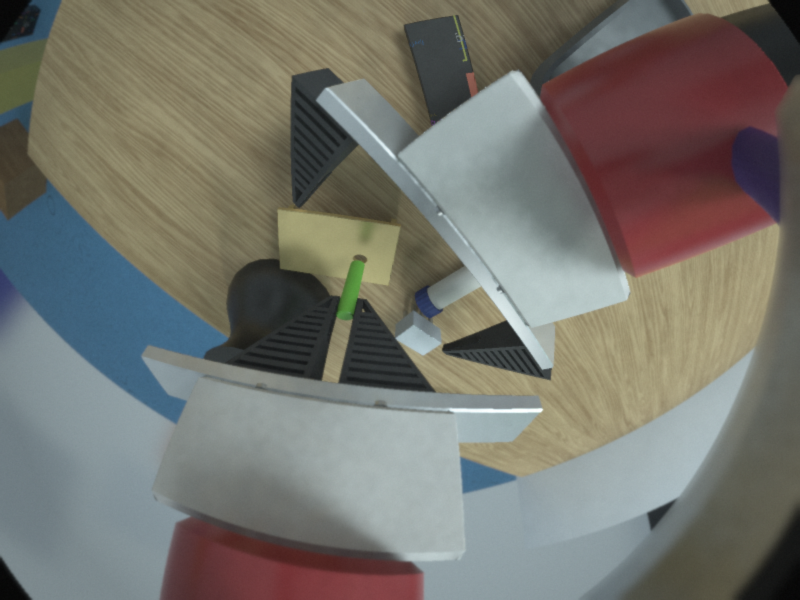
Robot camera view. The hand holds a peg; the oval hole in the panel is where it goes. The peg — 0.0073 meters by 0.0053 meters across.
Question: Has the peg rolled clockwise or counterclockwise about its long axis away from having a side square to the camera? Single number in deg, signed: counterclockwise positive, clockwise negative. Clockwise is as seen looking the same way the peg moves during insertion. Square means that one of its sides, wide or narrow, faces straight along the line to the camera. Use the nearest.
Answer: +10

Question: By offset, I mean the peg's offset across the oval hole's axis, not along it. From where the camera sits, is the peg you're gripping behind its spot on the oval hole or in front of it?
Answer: In front

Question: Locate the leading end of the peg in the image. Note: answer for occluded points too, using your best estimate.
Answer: (357, 264)

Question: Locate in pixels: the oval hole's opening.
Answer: (360, 259)

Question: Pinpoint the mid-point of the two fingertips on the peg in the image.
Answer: (348, 300)

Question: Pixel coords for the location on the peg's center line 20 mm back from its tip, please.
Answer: (351, 289)

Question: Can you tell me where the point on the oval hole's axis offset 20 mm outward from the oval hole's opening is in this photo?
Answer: (354, 281)

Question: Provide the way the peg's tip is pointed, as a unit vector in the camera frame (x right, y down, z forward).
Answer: [0.03, -0.65, 0.76]

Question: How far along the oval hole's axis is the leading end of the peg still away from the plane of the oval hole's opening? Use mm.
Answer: 12.1 mm

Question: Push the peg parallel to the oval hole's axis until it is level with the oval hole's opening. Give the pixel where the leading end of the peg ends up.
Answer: (361, 251)
